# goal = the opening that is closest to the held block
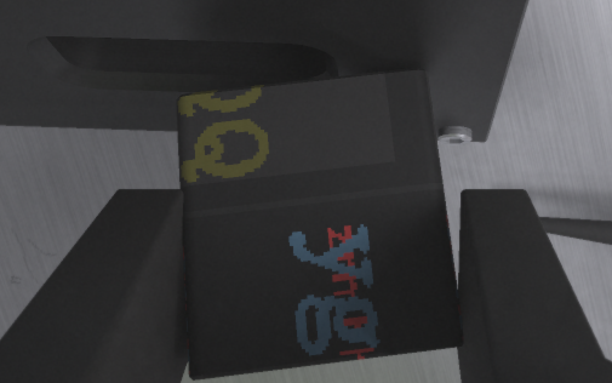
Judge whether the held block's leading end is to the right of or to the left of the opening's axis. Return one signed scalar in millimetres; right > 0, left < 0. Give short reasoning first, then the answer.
Leading end at [304, 90], opening at [188, 68]
Gap along the axis ≈ 2.9 mm
Pushed straight in, it lands at [306, 69]
Its miss has a component of 117.6 px right
Scale that way ≈ 7.63 px/mm
Offset = 117.6 / 7.63 = 15.4 mm
So: 15.4

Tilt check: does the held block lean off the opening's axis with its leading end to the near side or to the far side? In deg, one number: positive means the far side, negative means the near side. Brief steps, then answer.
If it were straight, the held block would be seen about 70° from end-on
It's seen about 74° from end-on
Its back end leans 74 - 70 = 4° to the far side, so its leading end points to the near side
So: -4

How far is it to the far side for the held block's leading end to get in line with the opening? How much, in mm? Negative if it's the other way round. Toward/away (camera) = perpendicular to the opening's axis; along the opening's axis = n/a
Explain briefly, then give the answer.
Leading end at [304, 90], opening at [188, 68]
Gap along the axis ≈ 2.9 mm
Pushed straight in, it lands at [306, 69]
Its miss has a component of 10.4 px to the near side
Scale that way ≈ 2.76 px/mm
Offset = 10.4 / 2.76 = 3.8 mm
So: 3.8
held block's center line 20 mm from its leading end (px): [319, 245]
